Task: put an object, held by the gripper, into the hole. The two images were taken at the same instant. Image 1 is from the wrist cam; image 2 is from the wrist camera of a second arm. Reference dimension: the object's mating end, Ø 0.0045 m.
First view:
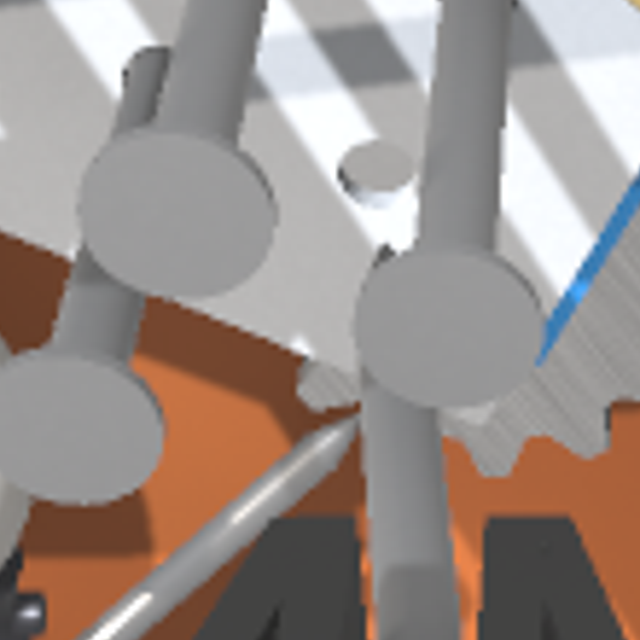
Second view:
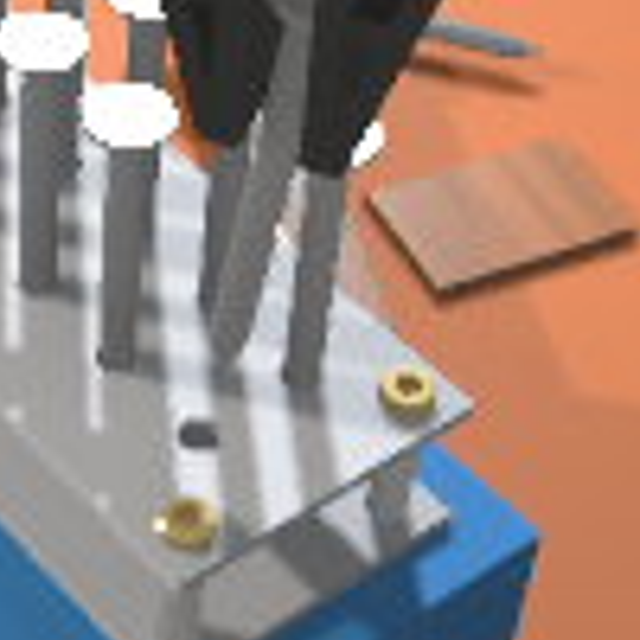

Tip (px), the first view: (385, 246)
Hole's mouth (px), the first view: (377, 174)
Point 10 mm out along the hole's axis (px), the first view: (366, 259)
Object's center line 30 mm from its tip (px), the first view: (412, 561)
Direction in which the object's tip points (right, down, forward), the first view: [-0.12, -0.63, 0.77]
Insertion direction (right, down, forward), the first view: [-0.01, -0.61, 0.79]
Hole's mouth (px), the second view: (200, 435)
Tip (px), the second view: (219, 372)
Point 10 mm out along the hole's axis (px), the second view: (205, 374)
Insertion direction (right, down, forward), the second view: [0.02, 0.67, 0.74]
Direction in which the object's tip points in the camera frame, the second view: [-0.07, 0.62, 0.78]
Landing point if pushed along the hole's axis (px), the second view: (213, 433)
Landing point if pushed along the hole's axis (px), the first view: (395, 162)
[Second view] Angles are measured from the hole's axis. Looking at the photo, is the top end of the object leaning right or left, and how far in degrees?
Right, 6°
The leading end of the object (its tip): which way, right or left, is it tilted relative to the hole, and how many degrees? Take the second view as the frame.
Left, 6°
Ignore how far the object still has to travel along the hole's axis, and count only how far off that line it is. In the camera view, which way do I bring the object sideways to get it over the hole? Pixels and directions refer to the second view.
To the left
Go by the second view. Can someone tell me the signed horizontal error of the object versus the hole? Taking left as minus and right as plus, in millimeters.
+1 mm
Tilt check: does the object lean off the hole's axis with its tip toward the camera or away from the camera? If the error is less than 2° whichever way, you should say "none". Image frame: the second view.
Away
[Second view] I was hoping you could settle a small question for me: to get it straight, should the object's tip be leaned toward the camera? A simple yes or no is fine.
Yes
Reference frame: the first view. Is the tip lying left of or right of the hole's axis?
Right
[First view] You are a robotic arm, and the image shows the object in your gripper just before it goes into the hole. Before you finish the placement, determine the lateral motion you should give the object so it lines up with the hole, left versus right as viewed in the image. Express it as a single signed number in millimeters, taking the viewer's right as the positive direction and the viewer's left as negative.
-1 mm
